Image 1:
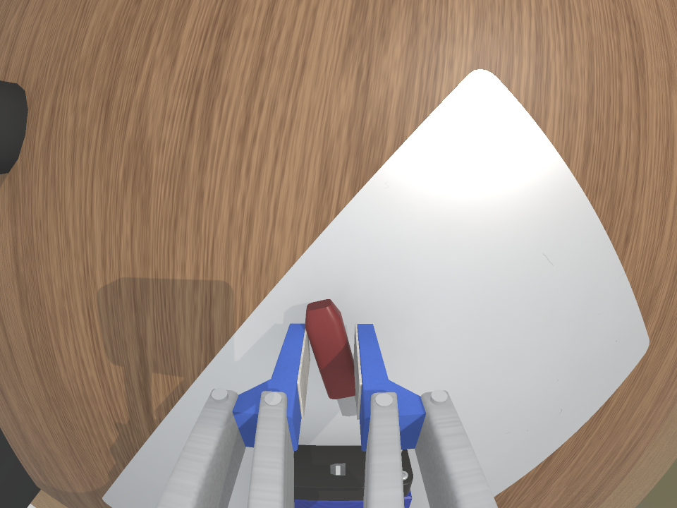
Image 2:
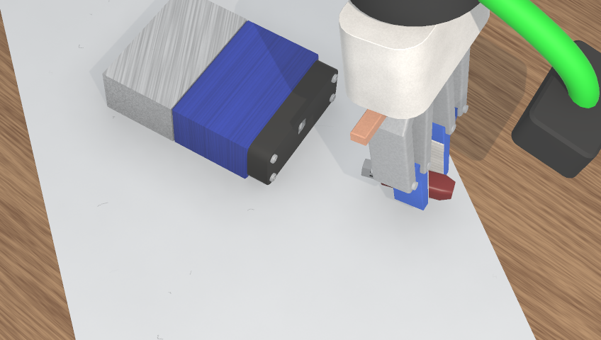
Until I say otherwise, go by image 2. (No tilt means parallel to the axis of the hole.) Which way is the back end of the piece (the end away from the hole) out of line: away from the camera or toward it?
Away from the camera

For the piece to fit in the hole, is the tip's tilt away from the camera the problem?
No

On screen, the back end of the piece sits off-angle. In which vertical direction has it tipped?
Up

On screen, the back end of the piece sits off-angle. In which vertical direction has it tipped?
Up

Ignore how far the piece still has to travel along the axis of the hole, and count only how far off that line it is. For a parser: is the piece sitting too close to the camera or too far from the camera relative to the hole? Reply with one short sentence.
It is too close to the camera.

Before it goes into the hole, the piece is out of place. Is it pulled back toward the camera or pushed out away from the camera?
Pulled back

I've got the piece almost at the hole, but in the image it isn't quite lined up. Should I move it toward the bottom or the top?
top

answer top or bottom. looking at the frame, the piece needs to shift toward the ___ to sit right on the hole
top

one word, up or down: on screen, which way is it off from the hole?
down
